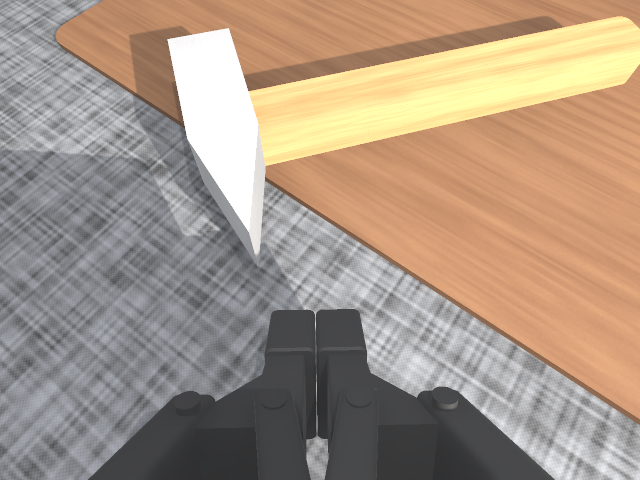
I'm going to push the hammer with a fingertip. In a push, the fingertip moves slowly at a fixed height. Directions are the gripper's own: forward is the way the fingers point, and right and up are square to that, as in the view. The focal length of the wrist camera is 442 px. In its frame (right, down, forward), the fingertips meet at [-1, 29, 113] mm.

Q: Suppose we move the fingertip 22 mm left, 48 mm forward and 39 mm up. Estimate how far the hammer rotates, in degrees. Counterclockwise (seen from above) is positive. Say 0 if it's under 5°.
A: -14
